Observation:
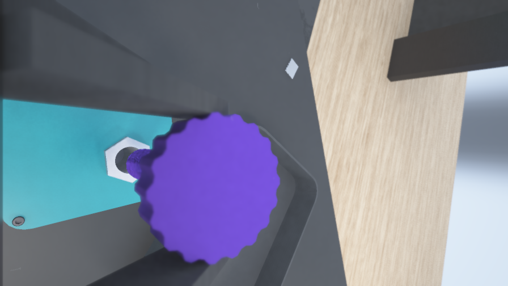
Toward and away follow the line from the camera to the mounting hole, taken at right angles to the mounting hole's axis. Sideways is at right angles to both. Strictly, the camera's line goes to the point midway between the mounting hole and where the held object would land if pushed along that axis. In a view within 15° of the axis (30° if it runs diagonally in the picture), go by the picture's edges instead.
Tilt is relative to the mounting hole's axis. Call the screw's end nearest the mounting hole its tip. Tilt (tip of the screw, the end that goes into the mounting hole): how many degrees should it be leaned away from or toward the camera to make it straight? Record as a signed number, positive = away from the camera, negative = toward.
-3°

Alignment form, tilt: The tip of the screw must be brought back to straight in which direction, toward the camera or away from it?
The tip must be brought back 3° toward the camera.

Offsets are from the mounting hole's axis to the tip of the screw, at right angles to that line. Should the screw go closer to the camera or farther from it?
Farther

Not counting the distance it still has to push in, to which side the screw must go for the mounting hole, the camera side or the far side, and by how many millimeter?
To the far side, 2 mm.

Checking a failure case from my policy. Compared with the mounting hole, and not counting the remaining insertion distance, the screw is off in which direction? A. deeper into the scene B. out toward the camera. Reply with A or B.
B
